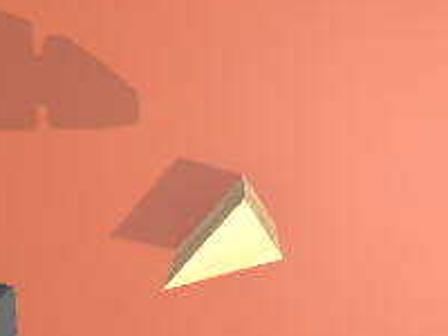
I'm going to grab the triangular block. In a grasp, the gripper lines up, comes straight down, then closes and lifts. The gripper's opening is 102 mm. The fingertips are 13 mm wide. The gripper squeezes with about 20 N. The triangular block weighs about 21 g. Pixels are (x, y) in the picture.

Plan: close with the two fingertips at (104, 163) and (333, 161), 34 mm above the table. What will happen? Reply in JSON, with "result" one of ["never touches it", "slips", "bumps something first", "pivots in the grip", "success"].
{"result": "never touches it"}
